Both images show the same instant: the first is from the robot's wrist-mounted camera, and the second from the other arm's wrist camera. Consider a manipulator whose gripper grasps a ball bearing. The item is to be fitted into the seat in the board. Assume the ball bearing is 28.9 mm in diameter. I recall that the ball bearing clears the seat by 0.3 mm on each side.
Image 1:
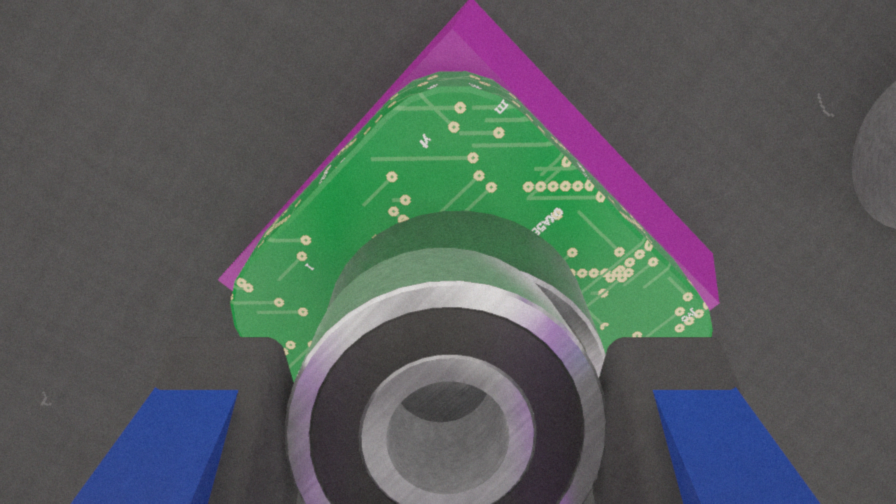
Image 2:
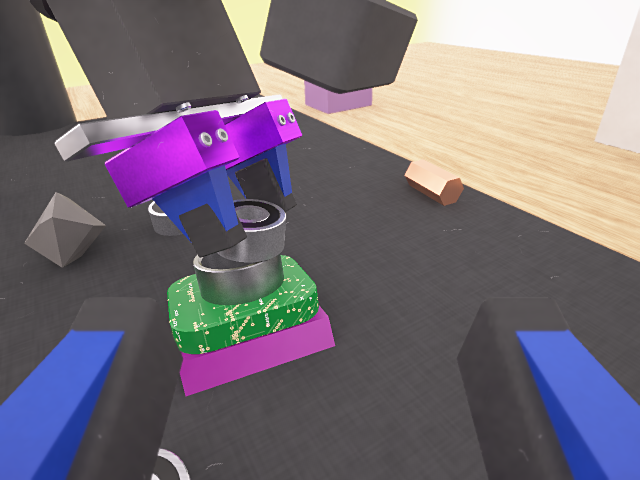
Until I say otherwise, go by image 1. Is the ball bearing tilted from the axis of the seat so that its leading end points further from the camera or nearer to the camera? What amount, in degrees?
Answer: 13° further
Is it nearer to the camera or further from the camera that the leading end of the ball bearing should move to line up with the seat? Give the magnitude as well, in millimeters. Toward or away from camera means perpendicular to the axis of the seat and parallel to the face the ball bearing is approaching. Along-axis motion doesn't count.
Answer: 5.7 mm further
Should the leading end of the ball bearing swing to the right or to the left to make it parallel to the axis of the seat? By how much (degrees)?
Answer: 3° right
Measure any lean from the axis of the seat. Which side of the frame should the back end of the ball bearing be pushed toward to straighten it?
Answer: Left
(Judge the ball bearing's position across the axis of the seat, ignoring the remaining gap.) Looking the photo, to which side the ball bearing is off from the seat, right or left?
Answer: Left
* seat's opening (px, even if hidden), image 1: (458, 396)
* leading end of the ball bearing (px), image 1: (441, 376)
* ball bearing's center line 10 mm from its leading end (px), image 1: (446, 419)
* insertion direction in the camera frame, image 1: [-0.01, -0.43, 0.90]
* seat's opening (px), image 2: (236, 252)
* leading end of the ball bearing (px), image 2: (249, 243)
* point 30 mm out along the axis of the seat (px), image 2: (222, 181)
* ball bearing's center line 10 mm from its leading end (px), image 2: (249, 221)
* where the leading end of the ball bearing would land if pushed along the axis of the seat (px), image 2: (250, 251)
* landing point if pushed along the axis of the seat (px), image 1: (441, 357)
